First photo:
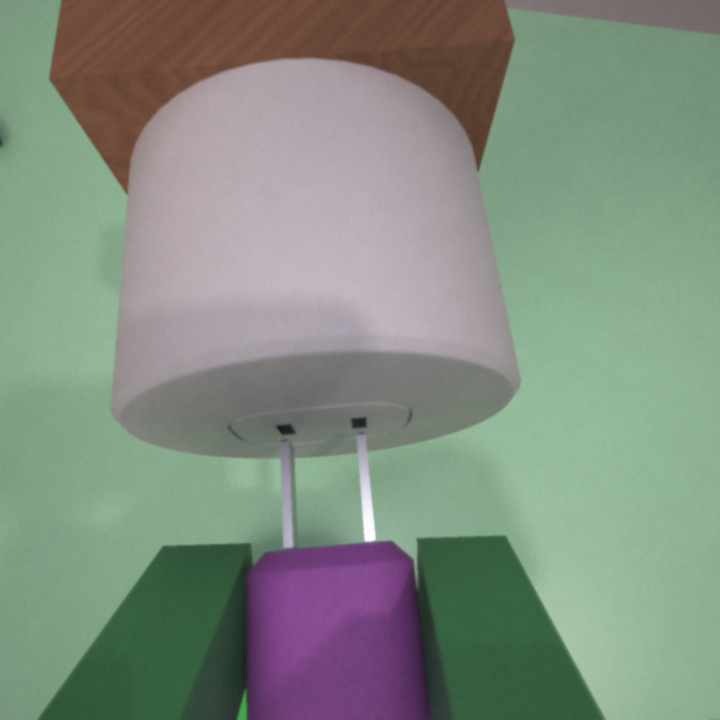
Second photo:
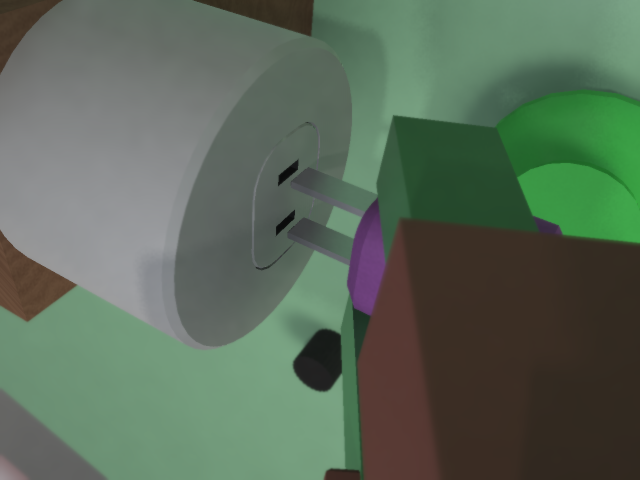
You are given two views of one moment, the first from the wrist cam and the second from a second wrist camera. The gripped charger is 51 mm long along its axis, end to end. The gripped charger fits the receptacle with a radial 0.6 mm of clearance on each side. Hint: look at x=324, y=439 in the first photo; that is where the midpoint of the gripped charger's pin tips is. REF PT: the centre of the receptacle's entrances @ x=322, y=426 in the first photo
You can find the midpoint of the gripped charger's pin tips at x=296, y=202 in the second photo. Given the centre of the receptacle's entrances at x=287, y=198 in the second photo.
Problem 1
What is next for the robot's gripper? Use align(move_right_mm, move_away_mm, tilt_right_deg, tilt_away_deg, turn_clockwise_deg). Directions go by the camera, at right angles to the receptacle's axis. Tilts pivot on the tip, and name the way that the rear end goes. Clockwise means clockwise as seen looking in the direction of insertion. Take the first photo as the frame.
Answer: align(-0.1, 0.3, 0, 0, 0)
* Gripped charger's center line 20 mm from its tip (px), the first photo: x=332, y=564
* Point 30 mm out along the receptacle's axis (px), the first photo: x=335, y=617
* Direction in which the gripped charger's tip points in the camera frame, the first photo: [-0.09, -0.93, 0.35]
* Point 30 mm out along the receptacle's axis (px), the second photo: x=421, y=254
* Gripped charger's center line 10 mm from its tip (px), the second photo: x=339, y=220
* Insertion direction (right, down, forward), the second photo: [-0.86, -0.38, 0.34]
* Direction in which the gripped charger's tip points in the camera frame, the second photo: [-0.86, -0.38, 0.34]
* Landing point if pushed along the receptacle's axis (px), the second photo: x=286, y=198
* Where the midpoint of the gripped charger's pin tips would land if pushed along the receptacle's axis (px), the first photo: x=323, y=426
